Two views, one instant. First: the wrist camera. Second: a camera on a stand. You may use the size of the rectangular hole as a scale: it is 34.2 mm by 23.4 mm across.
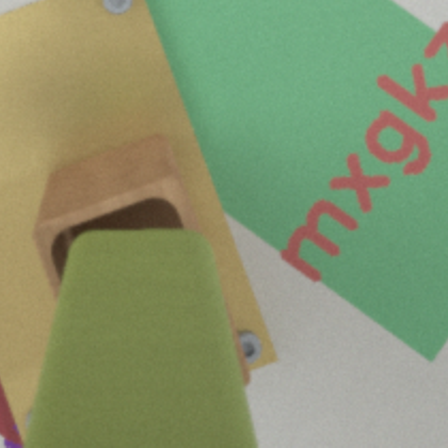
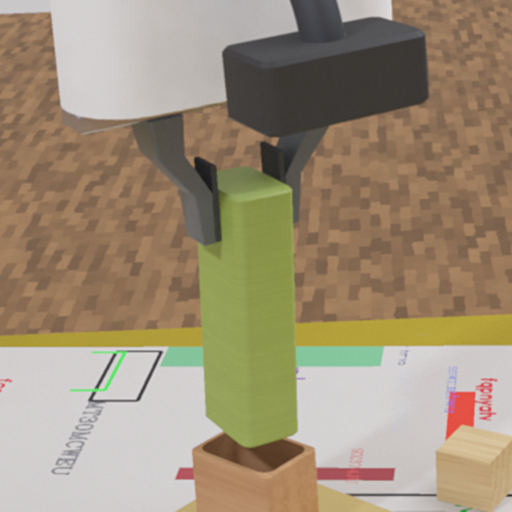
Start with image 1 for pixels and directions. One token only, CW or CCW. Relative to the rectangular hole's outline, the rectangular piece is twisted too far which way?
CW
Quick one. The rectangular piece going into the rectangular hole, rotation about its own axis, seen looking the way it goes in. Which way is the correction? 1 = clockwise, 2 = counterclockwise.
2
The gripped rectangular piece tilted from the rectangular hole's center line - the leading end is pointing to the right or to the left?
Right
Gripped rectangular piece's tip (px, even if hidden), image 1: (143, 334)
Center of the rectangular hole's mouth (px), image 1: (141, 306)
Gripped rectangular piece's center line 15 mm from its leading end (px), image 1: (143, 386)
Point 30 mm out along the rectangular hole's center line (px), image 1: (149, 407)
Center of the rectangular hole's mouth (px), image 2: (253, 448)
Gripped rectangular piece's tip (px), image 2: (251, 424)
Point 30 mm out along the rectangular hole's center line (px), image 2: (247, 373)
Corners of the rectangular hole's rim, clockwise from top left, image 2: (196, 448), (240, 423), (309, 448), (266, 475)
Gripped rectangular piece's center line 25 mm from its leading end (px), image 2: (249, 361)
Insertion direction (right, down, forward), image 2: [0.04, 0.95, 0.31]
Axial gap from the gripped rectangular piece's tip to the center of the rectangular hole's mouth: 10 mm
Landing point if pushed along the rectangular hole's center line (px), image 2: (253, 448)
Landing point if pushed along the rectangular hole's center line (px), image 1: (141, 307)
